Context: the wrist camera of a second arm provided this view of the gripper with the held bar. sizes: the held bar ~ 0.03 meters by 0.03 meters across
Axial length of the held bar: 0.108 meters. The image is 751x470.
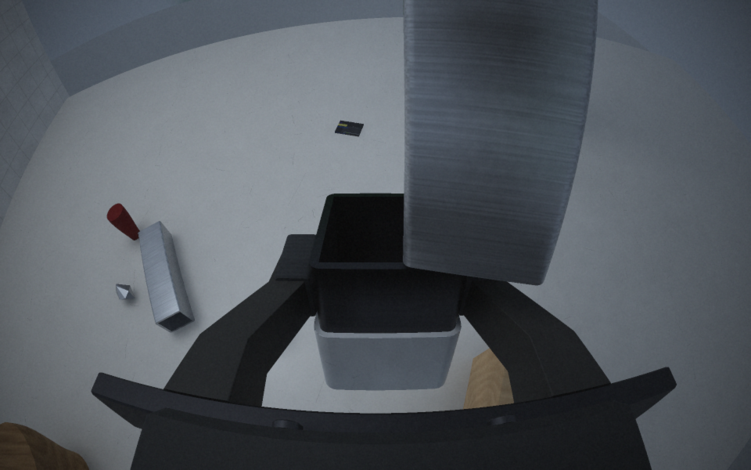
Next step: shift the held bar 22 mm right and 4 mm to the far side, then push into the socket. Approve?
No. That move goes the wrong way. Twist the held bar 17° counterclockwise, as seen from its rear end. Move the held bar 22 mm left and 4 mm to the far side. Then push it straight in.
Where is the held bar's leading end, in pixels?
[476, 236]
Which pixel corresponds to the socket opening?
[388, 224]
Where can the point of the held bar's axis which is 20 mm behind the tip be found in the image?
[487, 155]
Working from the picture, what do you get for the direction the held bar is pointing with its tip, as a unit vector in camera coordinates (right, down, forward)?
[0.03, 0.83, 0.55]
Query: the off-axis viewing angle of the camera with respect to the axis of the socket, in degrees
58
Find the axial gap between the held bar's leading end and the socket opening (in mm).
2
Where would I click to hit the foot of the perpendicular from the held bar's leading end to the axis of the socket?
[388, 217]
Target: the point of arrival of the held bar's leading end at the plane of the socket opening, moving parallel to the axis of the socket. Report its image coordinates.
[475, 243]
